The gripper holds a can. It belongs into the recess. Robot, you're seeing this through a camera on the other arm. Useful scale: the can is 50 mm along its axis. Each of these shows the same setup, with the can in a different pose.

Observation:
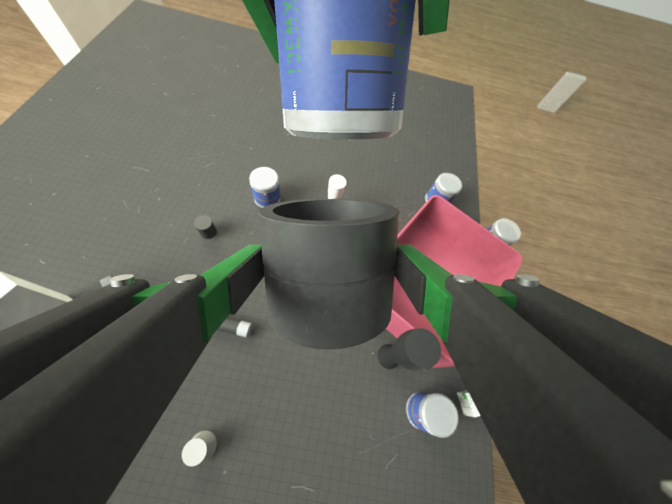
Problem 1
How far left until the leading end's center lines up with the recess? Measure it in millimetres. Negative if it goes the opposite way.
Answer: 4.9
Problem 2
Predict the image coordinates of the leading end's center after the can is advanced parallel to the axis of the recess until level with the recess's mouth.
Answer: (341, 208)

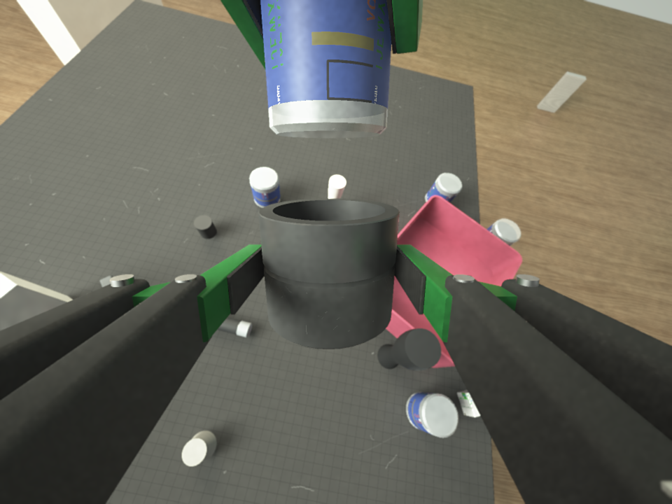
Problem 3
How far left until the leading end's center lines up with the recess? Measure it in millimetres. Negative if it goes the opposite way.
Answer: 0.0
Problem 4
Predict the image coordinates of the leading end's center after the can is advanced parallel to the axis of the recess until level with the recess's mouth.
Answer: (329, 208)

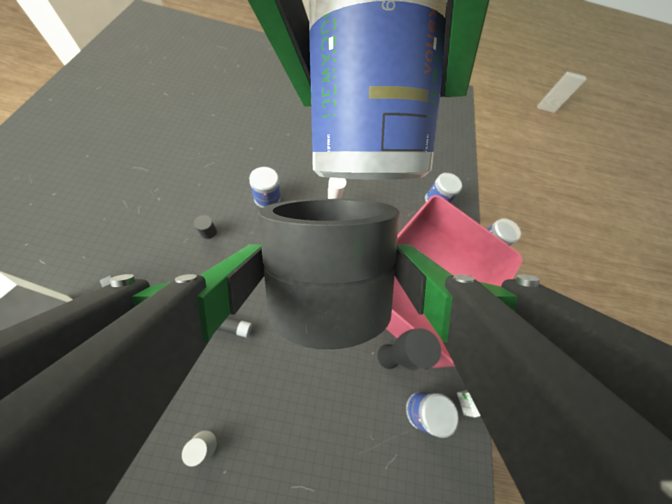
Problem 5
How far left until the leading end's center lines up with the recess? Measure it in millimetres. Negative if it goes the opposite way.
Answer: 14.9
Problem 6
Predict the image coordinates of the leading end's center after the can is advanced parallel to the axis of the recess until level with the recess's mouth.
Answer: (369, 211)

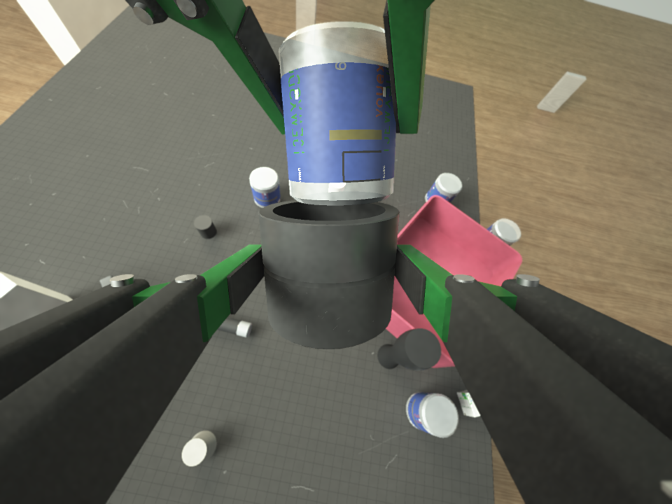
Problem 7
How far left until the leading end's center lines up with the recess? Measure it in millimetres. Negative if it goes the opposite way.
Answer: 4.8
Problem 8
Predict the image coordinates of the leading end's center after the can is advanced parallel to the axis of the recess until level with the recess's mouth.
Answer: (341, 206)

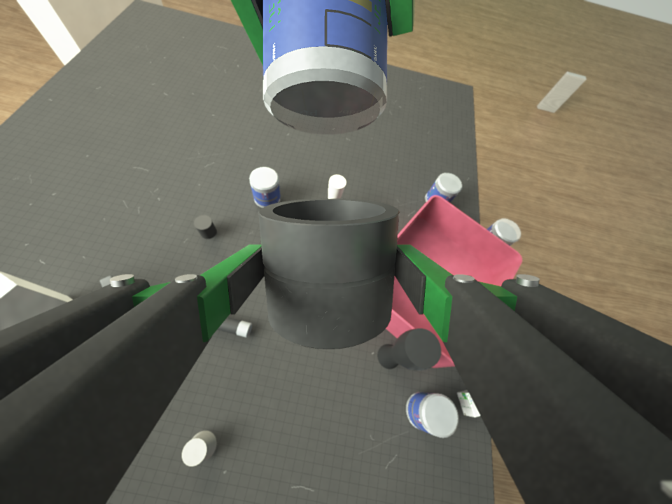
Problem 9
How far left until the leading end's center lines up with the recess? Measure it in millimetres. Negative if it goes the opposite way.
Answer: -1.0
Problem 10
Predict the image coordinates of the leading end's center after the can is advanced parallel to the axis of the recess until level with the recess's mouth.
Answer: (326, 210)

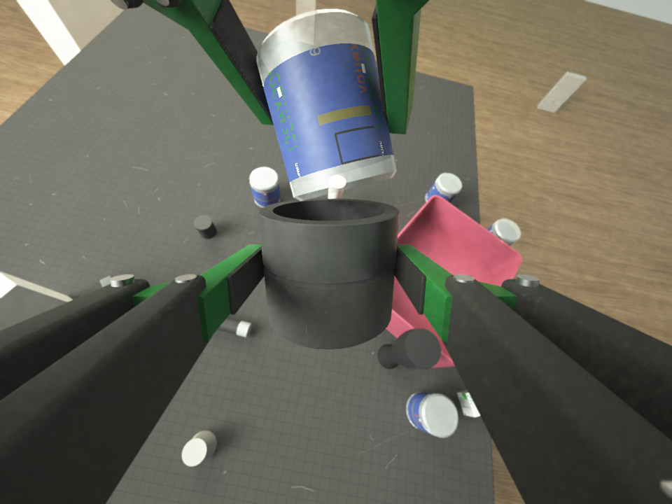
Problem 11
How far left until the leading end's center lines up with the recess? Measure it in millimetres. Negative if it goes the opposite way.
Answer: 6.3
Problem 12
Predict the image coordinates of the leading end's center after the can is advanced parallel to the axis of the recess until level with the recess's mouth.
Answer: (345, 207)

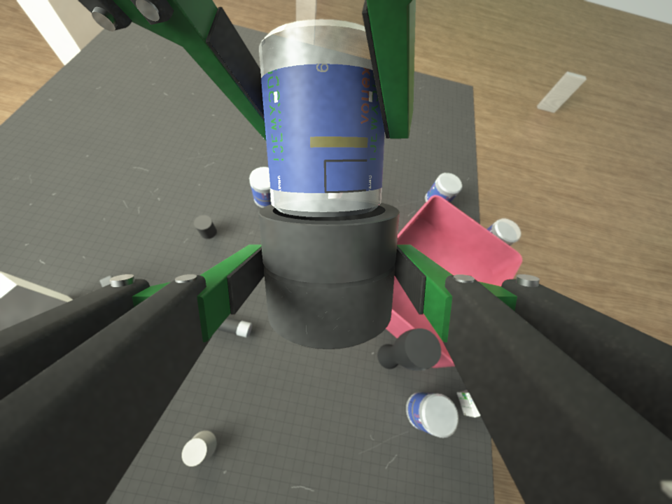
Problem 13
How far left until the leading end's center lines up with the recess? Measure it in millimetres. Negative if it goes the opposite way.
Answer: -1.0
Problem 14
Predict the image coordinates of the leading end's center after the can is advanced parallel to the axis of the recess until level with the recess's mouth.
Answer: (326, 209)

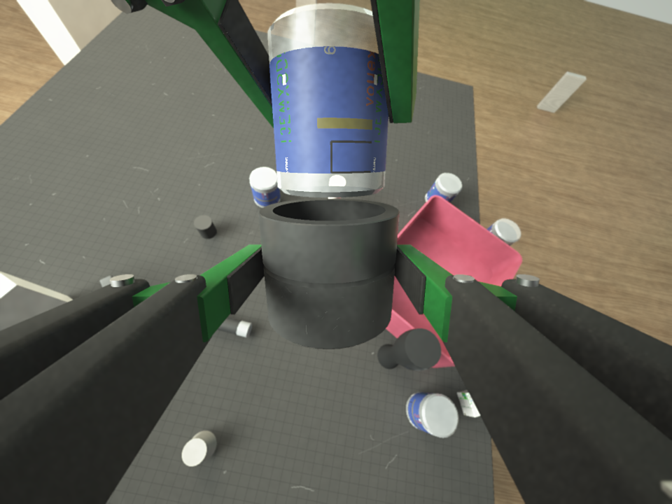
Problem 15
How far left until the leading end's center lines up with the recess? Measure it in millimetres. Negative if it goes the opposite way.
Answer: 0.9
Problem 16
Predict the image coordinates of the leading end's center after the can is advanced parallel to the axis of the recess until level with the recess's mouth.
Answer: (331, 207)
